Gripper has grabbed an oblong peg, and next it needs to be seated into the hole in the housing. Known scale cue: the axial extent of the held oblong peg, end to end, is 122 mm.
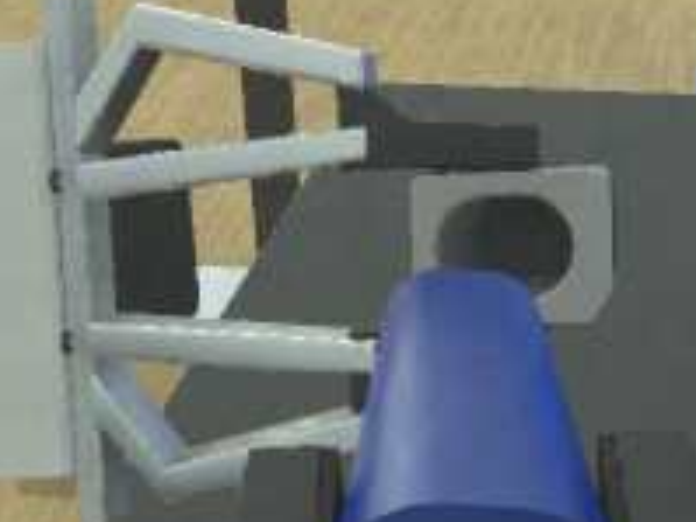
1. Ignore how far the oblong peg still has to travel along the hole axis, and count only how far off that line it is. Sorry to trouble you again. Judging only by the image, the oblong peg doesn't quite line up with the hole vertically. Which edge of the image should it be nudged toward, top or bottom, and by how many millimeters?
Top, 9.2 mm

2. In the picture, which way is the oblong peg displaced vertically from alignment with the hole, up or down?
Down

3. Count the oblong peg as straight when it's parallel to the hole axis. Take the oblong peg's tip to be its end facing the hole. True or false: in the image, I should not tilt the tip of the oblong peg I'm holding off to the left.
True

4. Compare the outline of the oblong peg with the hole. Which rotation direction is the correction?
Counterclockwise

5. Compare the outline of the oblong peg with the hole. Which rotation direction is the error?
Clockwise

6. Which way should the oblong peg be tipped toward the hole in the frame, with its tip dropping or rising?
dropping

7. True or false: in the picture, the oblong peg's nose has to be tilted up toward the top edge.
False

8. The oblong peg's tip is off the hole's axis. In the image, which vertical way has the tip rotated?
Up
